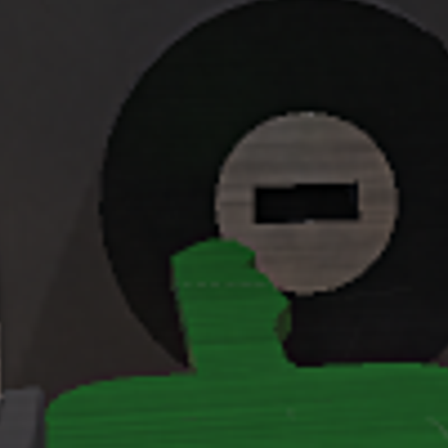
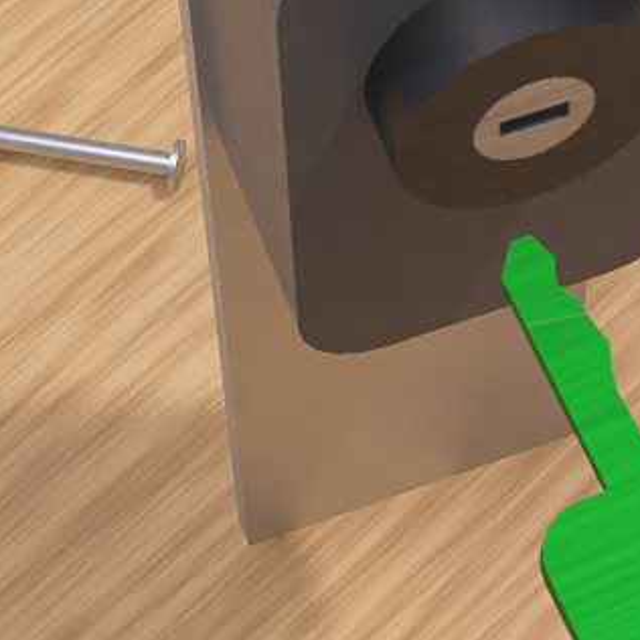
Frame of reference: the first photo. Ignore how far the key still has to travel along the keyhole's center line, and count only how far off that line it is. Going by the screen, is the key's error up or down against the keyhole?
The error is down on the screen.
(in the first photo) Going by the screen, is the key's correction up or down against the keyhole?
The correction is up on the screen.
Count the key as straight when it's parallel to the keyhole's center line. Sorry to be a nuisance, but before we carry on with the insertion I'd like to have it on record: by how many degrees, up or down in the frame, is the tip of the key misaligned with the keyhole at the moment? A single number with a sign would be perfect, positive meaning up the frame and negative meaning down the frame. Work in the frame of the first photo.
+7.7°
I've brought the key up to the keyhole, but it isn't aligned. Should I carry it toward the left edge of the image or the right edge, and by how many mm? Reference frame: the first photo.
The right edge, 6.2 mm
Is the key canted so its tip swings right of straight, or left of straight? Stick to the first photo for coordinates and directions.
Left
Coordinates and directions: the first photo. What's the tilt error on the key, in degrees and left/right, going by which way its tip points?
4.3° left
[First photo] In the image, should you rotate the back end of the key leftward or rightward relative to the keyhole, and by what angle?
Leftward, 4.3°
